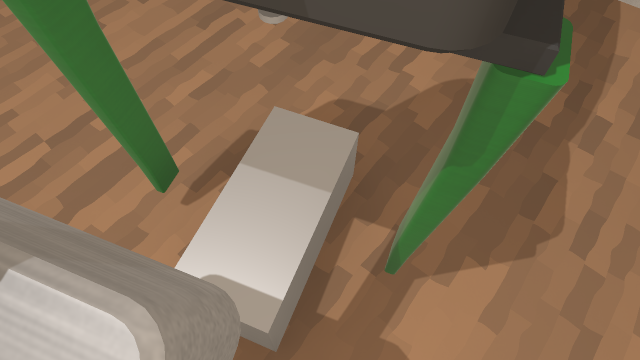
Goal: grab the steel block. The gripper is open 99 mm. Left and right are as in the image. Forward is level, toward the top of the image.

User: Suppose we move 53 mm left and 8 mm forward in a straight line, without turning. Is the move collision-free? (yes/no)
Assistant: no
